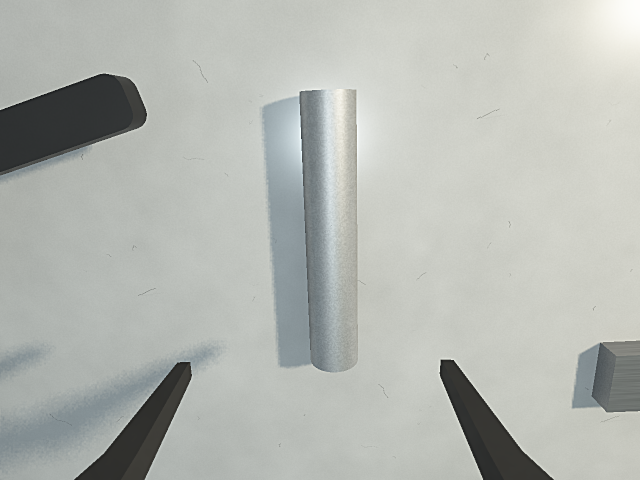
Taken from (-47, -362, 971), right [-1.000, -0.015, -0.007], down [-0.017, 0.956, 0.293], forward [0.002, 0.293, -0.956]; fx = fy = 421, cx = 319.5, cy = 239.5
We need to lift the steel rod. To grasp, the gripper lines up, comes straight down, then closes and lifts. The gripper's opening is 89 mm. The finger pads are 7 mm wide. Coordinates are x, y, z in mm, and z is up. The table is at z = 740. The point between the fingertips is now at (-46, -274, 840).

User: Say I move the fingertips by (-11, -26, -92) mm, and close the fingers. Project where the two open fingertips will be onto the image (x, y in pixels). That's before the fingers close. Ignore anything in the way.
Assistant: (258, 229) and (420, 227)

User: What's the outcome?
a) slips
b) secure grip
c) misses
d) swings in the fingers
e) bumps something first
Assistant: b

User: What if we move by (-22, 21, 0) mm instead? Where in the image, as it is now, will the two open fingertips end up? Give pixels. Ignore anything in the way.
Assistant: (253, 420) and (493, 418)
